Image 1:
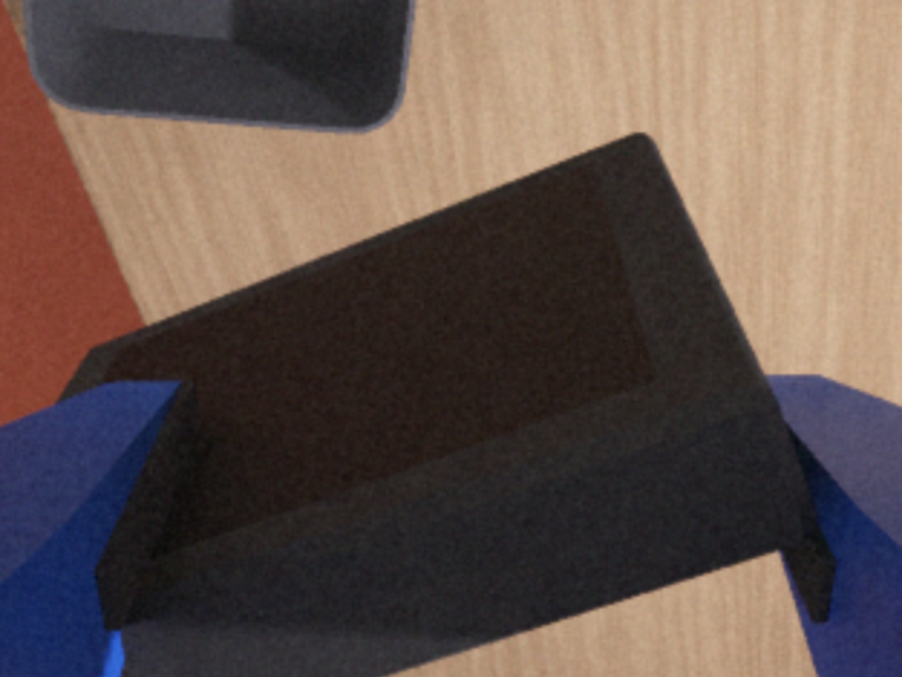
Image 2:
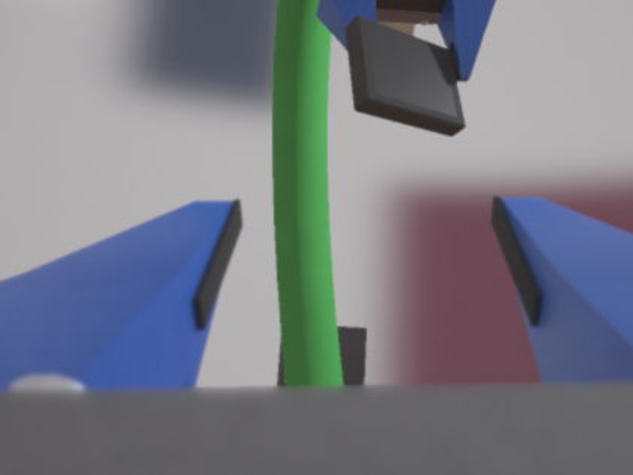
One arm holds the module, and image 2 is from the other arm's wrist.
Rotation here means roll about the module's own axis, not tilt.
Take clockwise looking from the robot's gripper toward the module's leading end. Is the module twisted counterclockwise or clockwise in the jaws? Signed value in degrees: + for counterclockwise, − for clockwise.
22.4

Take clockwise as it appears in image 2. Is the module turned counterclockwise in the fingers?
no

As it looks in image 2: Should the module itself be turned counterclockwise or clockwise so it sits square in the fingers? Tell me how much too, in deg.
counterclockwise, 22.4°

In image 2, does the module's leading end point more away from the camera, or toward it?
toward
